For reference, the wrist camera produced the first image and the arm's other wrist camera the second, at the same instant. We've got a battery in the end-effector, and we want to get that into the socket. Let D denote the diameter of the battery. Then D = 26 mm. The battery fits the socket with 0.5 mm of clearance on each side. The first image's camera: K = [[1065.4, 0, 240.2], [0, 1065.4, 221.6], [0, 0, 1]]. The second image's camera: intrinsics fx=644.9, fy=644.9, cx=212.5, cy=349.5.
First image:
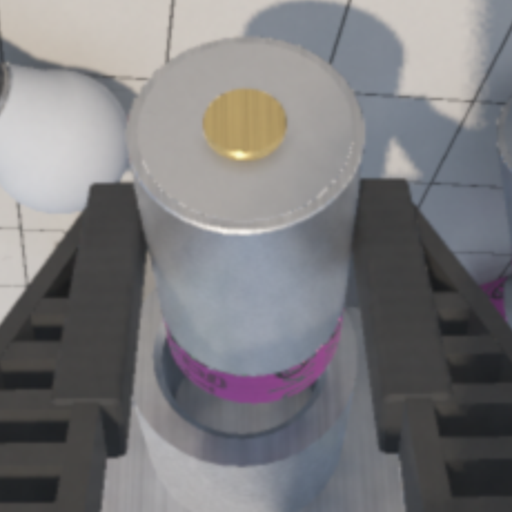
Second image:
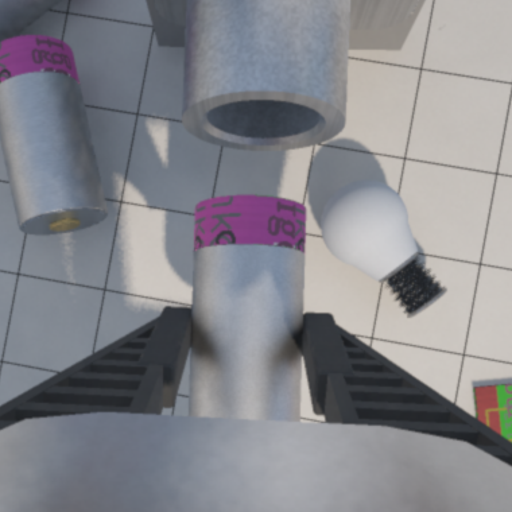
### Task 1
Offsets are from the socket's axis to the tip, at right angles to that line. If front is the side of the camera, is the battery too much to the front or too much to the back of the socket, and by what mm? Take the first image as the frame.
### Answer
Too much to the front, 4.0 mm.
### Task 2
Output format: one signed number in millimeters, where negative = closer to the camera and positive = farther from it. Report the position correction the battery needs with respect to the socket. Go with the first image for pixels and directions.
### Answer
4.0
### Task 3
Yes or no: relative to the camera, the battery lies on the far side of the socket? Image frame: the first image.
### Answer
No
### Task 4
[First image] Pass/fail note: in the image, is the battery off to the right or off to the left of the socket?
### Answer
Off to the right
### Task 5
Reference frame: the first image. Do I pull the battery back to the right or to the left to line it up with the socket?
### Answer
left
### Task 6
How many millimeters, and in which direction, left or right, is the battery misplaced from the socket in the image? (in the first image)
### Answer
2.1 mm, right
